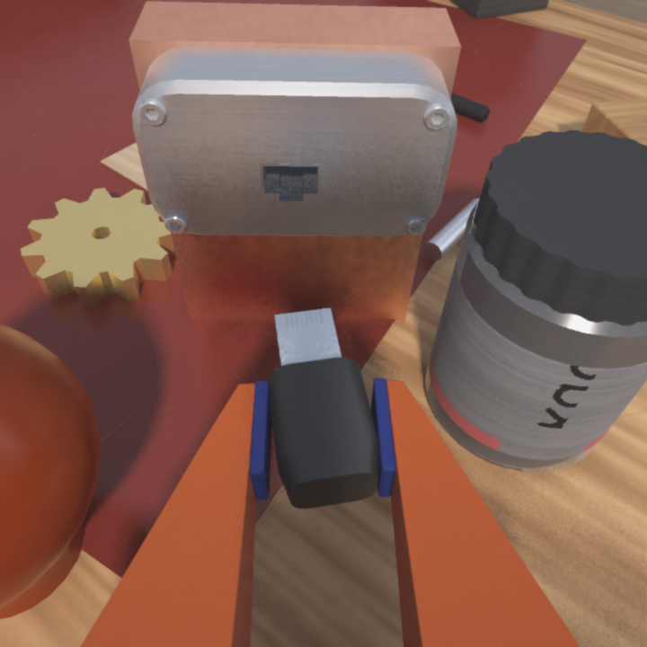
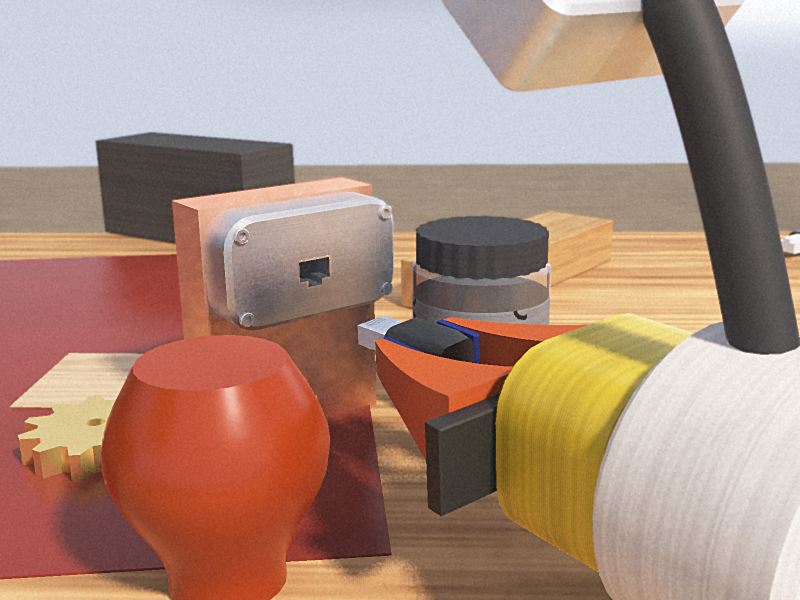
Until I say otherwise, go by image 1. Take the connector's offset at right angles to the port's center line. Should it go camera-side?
Yes.

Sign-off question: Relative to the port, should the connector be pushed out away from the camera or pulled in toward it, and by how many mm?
In toward the camera, 14.7 mm

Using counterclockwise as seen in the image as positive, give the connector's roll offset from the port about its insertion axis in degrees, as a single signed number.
2

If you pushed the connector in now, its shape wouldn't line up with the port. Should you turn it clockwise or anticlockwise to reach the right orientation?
Turn it clockwise.

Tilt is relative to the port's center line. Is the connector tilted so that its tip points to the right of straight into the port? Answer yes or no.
no

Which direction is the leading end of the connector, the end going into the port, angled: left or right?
left

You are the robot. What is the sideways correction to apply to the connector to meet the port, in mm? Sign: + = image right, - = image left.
-3.1 mm

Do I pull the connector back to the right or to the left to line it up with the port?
left
